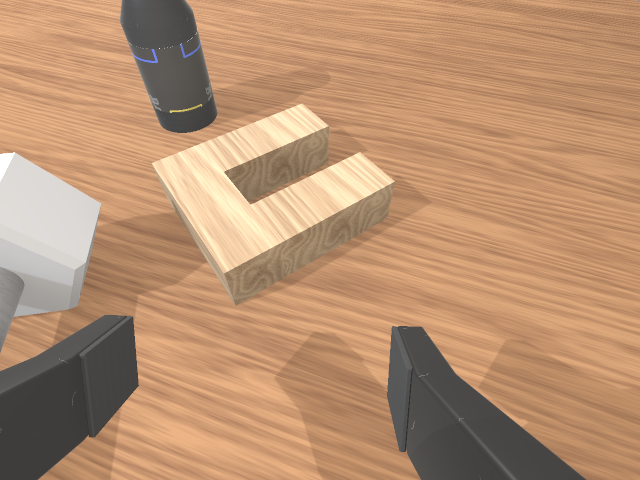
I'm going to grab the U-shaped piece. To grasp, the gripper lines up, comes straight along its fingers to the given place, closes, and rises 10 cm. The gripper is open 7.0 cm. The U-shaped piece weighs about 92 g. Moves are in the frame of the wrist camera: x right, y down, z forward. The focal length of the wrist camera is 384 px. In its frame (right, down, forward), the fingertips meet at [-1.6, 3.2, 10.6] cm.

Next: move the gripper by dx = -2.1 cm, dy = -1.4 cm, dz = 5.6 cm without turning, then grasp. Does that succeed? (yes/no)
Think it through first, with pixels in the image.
Open fingertips: [149, 279] and [314, 285]
Their height above the table: 1.7 cm
Way in: clear.
The fingers overlap it by 0.7 cm from their tips.
They only catch its edge, so the first finger pushes it aside.
Answer: no
